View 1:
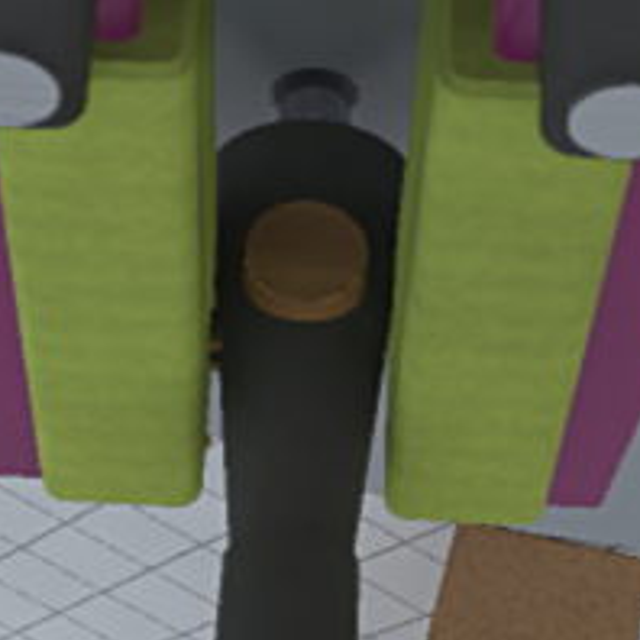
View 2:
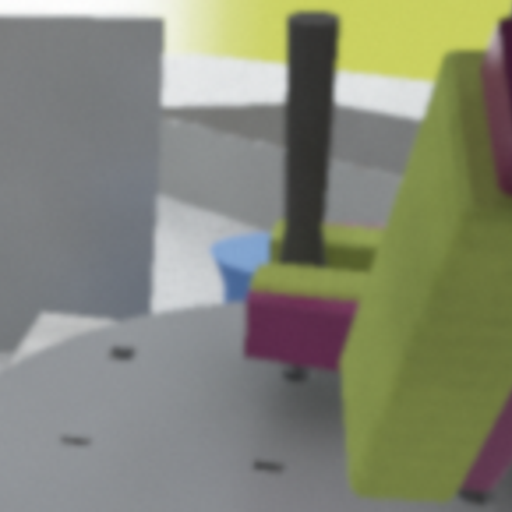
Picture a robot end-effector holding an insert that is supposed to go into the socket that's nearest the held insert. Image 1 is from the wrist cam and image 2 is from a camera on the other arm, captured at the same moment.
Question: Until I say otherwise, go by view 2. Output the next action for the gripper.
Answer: It's lined up and straight, so push it straight in.

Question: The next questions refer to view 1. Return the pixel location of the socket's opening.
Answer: x=315, y=97

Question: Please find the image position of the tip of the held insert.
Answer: x=314, y=104

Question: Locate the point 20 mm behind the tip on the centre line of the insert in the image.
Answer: x=298, y=416

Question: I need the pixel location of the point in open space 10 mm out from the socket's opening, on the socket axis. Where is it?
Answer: x=307, y=244

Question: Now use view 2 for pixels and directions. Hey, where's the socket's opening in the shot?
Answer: x=296, y=373

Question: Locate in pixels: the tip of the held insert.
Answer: x=297, y=371

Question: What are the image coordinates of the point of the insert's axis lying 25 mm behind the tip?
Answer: x=303, y=237

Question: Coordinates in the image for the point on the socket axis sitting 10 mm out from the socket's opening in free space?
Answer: x=299, y=321

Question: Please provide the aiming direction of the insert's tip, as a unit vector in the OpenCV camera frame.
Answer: [0.03, 0.90, 0.44]

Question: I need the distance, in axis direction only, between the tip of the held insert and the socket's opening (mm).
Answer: 1

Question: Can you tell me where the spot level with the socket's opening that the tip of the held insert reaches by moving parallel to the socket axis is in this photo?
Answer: x=296, y=373

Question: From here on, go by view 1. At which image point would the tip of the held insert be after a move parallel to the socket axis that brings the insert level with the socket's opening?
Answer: x=315, y=97
